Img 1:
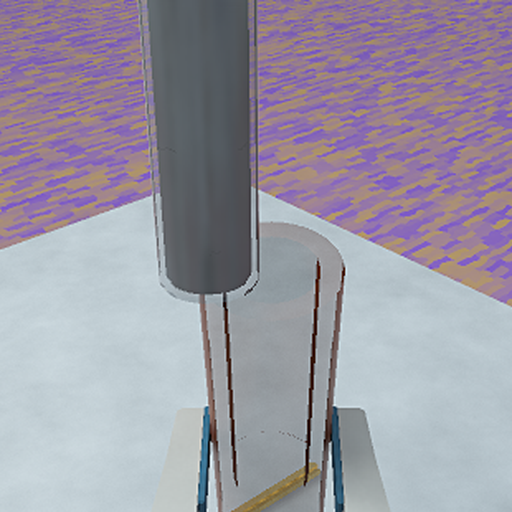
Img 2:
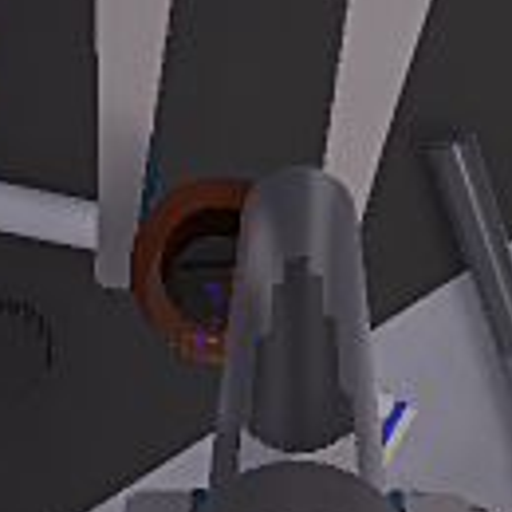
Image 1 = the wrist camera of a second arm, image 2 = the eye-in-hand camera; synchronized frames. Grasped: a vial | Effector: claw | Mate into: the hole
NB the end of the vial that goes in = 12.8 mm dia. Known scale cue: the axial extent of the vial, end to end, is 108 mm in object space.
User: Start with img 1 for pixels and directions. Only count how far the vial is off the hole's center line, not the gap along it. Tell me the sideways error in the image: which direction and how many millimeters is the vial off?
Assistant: Left, 8 mm
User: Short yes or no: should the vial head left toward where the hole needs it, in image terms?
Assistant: No
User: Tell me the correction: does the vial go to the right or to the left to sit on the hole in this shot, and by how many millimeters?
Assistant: To the right, 8 millimeters
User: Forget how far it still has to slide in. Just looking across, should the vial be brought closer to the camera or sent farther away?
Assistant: farther away
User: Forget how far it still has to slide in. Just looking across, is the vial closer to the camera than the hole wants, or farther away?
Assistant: closer
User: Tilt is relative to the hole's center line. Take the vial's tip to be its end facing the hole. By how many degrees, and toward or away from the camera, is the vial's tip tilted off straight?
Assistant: 18 degrees, toward the camera.
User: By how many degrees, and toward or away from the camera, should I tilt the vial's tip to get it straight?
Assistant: 18 degrees, away from the camera.
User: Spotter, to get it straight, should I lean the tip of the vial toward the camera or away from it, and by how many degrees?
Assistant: Away from the camera, 18°
